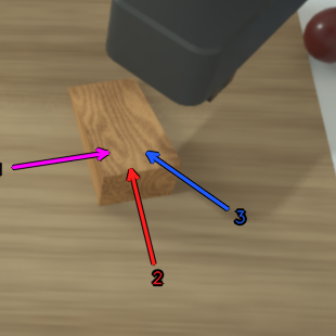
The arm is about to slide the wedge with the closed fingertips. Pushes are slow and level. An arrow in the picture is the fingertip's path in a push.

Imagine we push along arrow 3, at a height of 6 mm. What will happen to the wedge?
It slides along with almost no turn.
